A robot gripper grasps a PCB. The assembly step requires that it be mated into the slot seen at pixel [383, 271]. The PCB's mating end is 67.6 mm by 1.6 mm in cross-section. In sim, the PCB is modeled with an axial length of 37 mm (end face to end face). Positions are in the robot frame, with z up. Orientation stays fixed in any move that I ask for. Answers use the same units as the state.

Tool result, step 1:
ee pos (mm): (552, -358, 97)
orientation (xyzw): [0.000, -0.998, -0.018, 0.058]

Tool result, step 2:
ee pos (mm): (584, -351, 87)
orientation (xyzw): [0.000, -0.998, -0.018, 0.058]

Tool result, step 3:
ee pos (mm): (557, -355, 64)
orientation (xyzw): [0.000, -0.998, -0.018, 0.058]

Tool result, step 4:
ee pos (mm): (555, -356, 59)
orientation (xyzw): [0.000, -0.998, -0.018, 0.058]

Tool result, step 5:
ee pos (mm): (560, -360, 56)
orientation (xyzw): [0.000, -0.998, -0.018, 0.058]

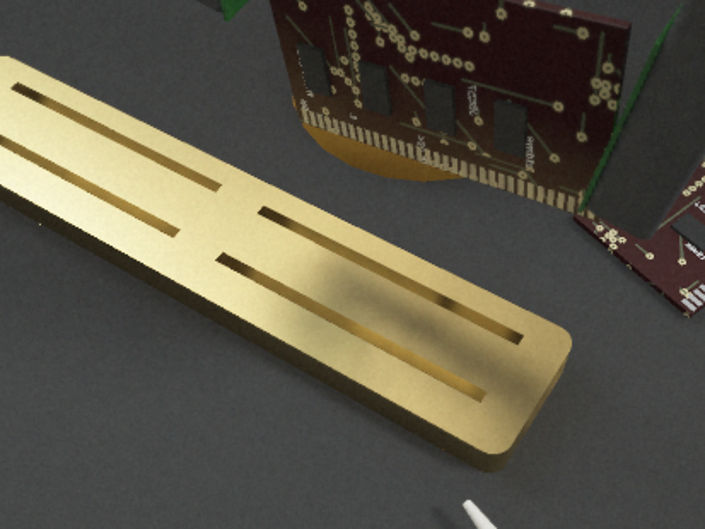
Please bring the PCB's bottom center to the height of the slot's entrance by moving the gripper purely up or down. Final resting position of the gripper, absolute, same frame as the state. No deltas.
(560, -360, 30)
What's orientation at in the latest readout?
[0.000, -0.998, -0.018, 0.058]
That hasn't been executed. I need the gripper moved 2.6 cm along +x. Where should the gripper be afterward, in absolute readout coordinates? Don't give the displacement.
(586, -360, 56)
